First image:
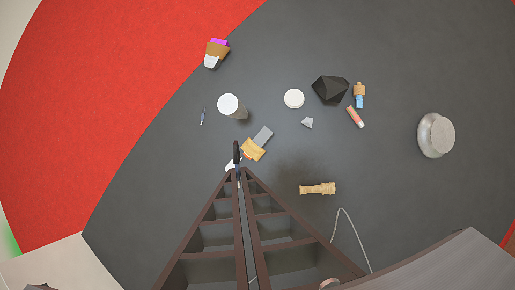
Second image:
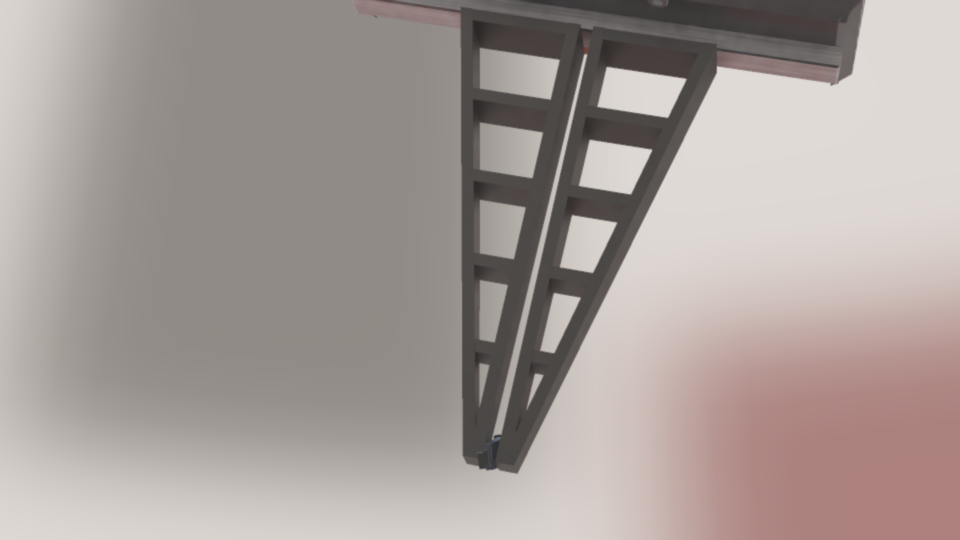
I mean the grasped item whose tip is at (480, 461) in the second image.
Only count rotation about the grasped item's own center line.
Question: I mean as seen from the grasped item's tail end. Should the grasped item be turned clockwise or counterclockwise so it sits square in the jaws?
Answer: counterclockwise

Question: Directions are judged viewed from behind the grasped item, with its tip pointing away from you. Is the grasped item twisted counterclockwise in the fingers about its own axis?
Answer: no
